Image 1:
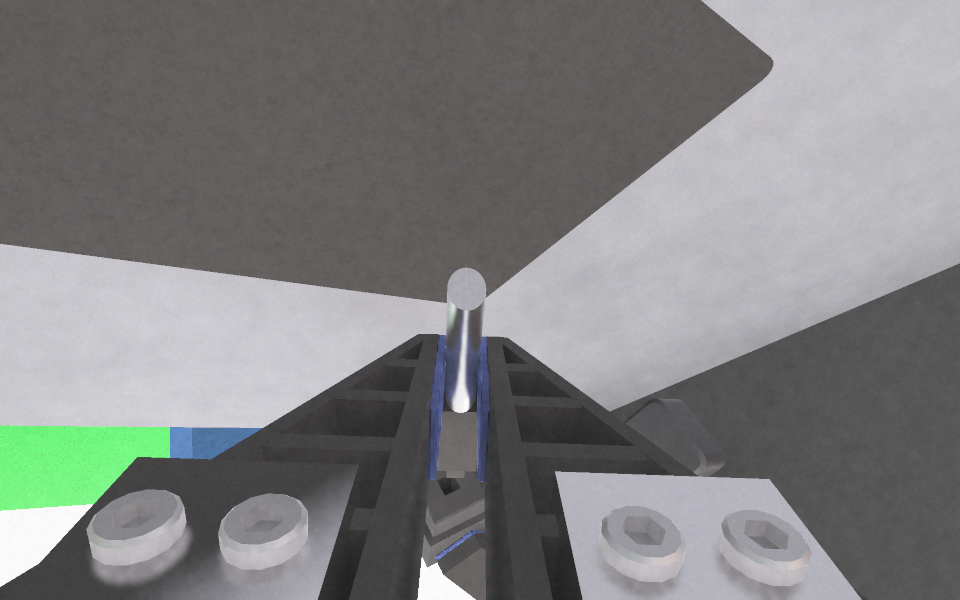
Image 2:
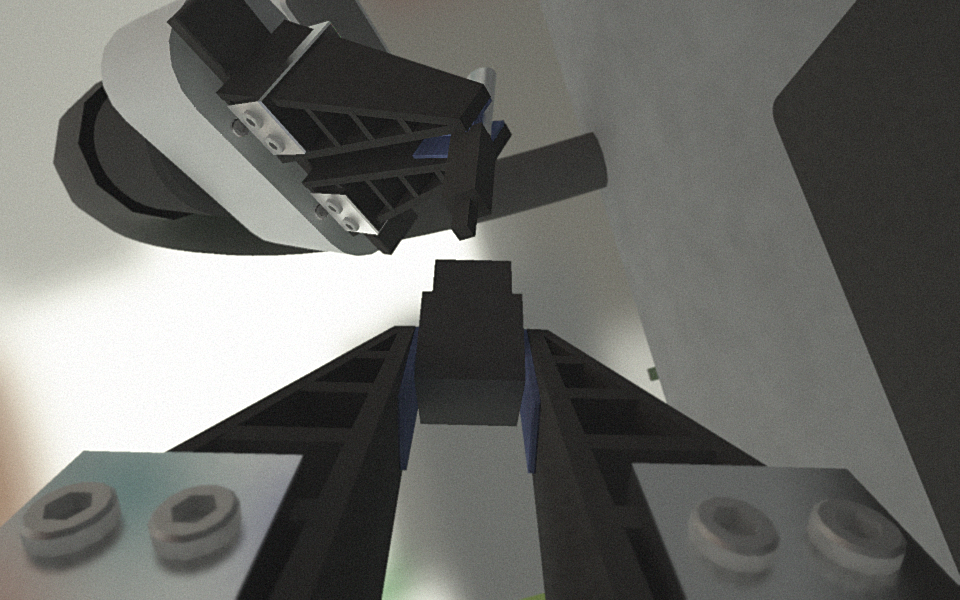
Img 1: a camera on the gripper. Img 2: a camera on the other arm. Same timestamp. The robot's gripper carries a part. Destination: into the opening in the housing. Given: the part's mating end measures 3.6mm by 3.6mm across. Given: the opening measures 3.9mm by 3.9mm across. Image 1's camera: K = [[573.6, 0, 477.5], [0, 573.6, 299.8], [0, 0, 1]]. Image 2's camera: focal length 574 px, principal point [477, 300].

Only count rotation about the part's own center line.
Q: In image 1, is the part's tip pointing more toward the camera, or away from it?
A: Away
